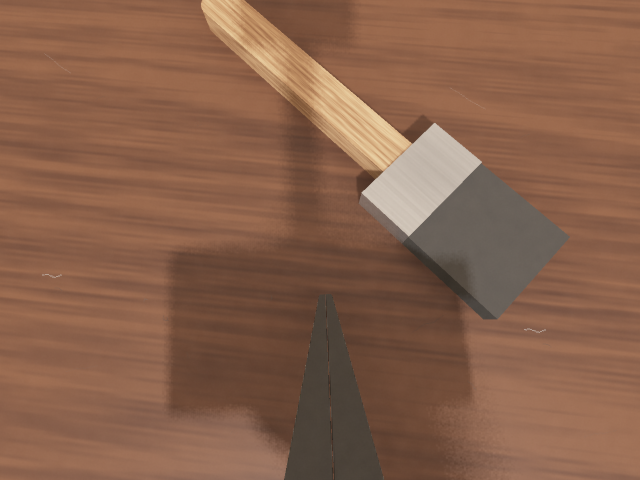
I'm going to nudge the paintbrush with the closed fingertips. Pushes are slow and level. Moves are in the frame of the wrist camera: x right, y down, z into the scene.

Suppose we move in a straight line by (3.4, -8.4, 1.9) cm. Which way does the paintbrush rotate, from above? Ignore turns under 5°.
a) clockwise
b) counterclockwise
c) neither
c

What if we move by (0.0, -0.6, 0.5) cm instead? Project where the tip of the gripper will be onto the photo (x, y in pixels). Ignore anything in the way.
(325, 283)
